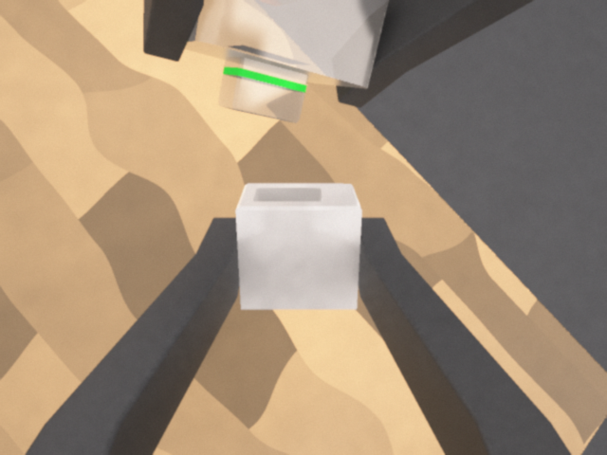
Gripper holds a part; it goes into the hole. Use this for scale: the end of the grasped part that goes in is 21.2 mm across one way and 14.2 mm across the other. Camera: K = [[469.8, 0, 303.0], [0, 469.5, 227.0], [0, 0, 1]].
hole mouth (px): (288, 194)
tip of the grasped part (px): (258, 114)
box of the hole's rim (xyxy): [252, 187, 322, 201]
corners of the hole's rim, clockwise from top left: (256, 187), (320, 187), (322, 201), (252, 201)
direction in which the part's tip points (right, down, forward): [-0.21, 0.95, 0.23]
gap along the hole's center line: 26 mm
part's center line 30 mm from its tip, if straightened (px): (254, 2)
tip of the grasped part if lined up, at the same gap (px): (287, 113)
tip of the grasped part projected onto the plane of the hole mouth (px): (260, 197)

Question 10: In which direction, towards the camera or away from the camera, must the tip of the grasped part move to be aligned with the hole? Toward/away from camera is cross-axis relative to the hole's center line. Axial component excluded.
away

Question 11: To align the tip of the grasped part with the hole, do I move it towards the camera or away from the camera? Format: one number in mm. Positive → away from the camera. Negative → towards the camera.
3

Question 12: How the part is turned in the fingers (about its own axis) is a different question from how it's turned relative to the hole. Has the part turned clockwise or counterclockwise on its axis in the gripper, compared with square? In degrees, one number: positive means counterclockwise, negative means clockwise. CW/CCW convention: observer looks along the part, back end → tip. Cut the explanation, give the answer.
0

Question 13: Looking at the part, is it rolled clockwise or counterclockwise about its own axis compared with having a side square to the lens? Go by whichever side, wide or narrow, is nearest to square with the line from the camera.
counterclockwise

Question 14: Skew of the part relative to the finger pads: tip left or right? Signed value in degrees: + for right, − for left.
0

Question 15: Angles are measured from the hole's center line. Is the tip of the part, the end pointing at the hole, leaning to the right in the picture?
No

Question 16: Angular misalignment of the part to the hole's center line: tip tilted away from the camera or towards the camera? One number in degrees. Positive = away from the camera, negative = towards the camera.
-7

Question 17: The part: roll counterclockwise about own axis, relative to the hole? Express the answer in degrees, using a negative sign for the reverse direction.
26

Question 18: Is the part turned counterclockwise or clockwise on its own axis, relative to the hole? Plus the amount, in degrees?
counterclockwise, 26 degrees
